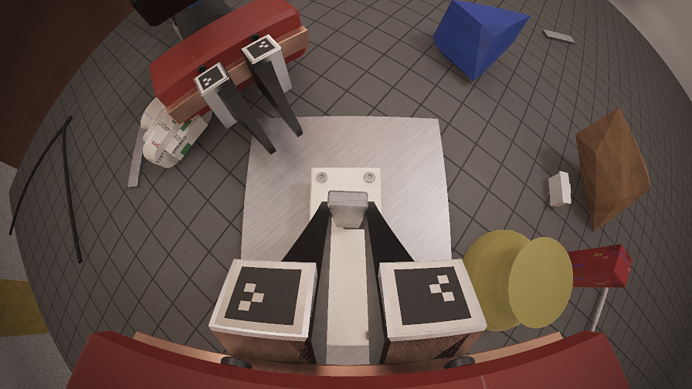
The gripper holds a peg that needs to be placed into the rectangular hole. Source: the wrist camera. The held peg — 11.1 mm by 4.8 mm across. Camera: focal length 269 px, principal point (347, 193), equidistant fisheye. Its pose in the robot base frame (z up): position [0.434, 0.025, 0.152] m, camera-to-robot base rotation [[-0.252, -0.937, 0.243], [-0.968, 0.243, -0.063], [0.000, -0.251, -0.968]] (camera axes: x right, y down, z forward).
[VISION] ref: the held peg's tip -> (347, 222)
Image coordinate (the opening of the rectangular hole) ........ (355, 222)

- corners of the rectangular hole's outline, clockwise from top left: (342, 215), (369, 215), (369, 229), (342, 229)
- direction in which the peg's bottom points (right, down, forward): [0.00, 0.23, 0.97]
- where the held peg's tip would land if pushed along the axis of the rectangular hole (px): (347, 222)
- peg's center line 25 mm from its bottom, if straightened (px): (347, 212)

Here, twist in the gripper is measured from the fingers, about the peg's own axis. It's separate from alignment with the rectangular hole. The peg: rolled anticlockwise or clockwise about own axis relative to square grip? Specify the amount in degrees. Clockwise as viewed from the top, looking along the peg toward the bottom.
2° clockwise

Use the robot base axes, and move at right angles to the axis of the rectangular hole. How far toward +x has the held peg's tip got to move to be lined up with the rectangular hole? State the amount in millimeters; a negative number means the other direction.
-0.8

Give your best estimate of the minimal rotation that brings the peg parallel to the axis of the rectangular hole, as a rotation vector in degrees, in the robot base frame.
[0, 1, 0]

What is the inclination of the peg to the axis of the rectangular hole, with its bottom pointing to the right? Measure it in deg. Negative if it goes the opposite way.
0

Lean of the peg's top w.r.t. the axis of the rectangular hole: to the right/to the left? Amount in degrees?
0°

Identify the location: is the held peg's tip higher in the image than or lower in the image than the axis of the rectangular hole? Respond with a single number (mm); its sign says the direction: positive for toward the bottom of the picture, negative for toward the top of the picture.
0.1

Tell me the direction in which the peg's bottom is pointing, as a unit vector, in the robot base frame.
[0.02, -0.01, -1.00]

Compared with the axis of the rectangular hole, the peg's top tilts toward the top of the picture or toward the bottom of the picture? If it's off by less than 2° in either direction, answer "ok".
ok

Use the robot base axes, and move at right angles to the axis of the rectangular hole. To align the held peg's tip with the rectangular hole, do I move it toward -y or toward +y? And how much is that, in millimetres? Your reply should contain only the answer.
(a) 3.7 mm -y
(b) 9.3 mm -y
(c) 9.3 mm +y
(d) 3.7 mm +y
a
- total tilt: 1°
